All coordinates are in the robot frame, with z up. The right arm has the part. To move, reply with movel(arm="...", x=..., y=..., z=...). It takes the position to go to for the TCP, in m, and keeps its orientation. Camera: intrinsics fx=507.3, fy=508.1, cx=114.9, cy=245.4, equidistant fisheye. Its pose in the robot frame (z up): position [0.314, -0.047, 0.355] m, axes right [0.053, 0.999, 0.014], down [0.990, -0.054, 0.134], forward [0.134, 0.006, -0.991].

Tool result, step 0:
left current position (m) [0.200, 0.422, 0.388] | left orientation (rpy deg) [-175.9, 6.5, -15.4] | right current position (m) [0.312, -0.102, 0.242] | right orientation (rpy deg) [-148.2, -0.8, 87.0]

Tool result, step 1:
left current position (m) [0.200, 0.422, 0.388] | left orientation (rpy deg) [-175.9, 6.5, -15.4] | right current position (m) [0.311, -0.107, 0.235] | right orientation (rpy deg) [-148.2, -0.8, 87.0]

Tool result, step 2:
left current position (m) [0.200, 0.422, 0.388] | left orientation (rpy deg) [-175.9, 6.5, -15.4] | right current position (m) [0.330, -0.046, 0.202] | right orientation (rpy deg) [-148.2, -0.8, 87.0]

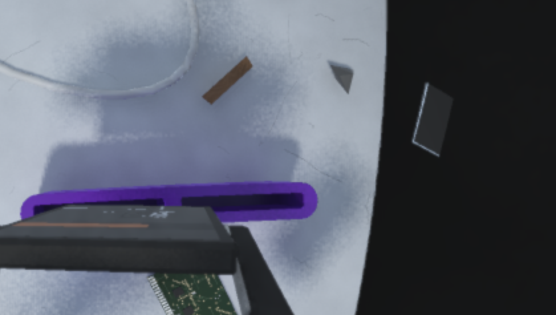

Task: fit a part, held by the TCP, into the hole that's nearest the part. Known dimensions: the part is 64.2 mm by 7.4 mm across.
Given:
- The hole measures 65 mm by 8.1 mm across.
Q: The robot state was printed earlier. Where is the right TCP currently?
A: [0.330, -0.046, 0.202]
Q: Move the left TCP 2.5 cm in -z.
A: movel(arm="left", x=0.200, y=0.422, z=0.363)
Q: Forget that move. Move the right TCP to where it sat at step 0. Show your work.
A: Now at [0.330, -0.046, 0.202]
Move by [-0.018, -0.056, 0.040]
x: 0.330 - 0.018 = 0.312
y: -0.046 - 0.056 = -0.102
z: 0.202 + 0.040 = 0.242
Final answer: movel(arm="right", x=0.312, y=-0.102, z=0.242)
